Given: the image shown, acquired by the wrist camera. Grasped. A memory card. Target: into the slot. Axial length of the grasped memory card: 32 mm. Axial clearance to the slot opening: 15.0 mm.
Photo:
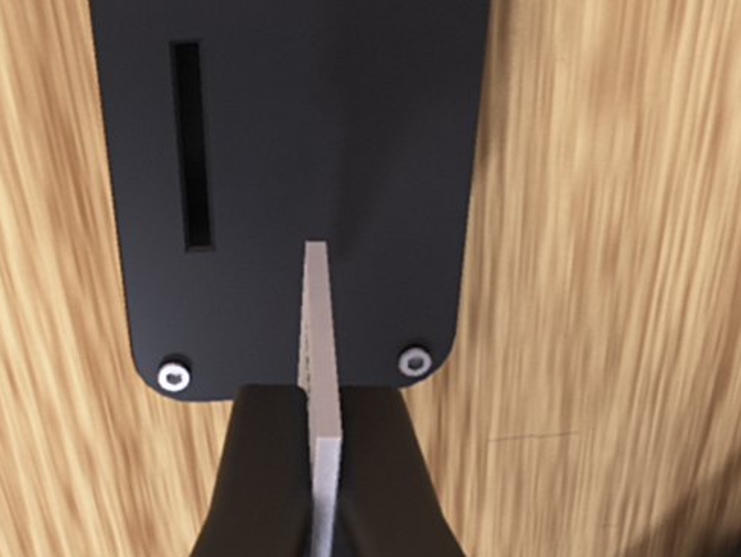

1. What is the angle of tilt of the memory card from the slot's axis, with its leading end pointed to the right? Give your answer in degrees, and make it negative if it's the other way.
5
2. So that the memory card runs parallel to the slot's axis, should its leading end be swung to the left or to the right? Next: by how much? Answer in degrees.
5° left
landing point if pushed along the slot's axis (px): (297, 269)
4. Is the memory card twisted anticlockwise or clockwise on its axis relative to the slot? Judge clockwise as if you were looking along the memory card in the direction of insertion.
clockwise
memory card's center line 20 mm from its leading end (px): (316, 450)
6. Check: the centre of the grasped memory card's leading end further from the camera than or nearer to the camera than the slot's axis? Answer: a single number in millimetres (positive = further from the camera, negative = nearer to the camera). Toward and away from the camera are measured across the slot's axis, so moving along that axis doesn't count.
17
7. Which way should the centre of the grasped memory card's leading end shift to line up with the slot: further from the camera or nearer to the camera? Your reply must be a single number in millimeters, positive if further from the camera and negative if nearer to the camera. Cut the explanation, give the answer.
-17
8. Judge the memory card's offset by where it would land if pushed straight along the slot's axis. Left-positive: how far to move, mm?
10 mm
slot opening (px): (193, 152)
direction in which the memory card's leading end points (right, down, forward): [0.02, -0.66, 0.75]
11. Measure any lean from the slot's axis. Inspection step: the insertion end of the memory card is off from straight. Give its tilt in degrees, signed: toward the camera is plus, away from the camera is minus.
3°
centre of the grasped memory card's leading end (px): (310, 333)
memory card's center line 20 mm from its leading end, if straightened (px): (331, 440)
